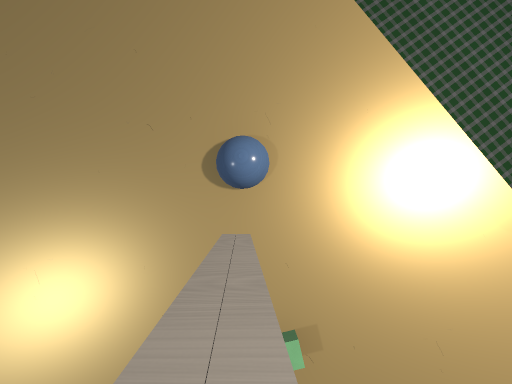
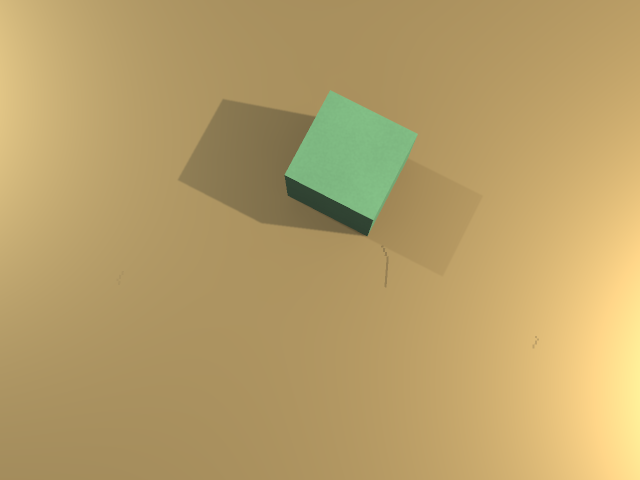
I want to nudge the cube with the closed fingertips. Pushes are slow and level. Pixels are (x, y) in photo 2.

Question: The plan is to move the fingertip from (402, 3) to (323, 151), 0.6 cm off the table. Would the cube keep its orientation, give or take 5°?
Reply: No.
